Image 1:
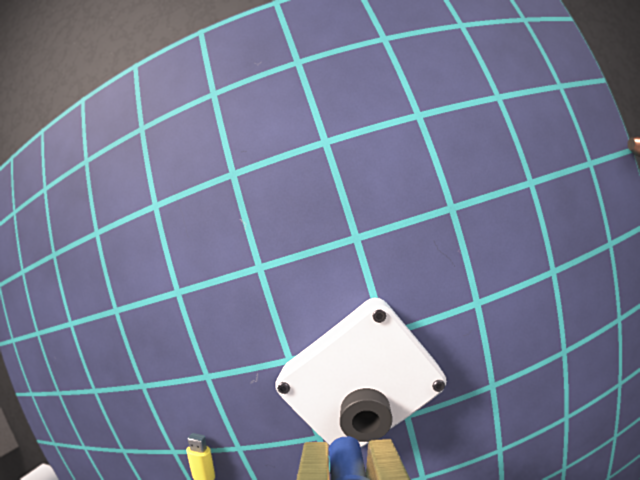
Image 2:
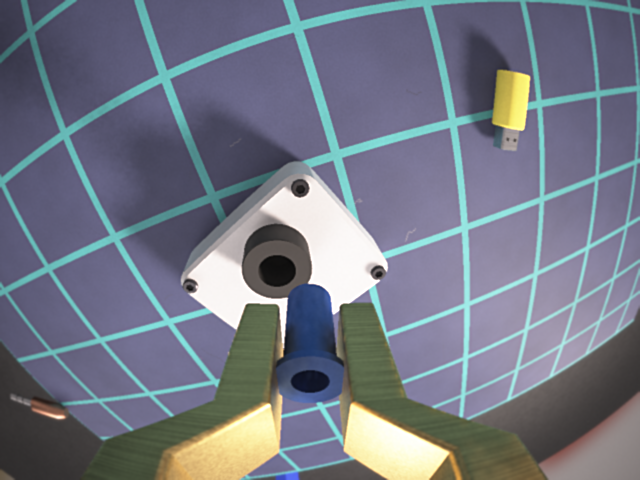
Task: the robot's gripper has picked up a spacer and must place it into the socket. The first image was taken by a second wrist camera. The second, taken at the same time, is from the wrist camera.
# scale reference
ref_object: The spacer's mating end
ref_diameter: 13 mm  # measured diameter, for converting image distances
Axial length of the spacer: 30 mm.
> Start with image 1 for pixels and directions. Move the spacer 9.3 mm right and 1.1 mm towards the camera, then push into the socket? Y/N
No. Swing the spacer's rear end 5° left, pivoting on its tip. Then make that move, and slide it straight in.
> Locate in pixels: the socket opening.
(366, 422)
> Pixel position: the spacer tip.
(344, 448)
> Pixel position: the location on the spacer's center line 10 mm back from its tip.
(346, 462)
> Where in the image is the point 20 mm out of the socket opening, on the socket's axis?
(367, 446)
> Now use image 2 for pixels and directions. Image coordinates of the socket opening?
(277, 271)
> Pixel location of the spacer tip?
(309, 301)
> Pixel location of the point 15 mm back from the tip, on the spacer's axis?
(309, 337)
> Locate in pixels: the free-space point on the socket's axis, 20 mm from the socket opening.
(278, 308)
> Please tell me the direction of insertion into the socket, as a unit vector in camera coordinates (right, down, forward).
[-0.13, -0.46, 0.88]
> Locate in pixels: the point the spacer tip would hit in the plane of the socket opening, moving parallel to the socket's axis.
(303, 266)
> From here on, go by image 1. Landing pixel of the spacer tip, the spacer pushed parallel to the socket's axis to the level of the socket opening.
(346, 424)
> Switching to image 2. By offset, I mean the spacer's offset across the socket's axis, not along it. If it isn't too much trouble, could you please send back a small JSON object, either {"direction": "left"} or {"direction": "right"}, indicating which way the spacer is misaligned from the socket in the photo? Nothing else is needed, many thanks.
{"direction": "right"}
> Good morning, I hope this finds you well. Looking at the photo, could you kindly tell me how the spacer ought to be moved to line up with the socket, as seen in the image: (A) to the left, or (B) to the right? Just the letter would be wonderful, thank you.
A
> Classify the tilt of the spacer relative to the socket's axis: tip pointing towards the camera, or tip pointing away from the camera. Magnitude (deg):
0°
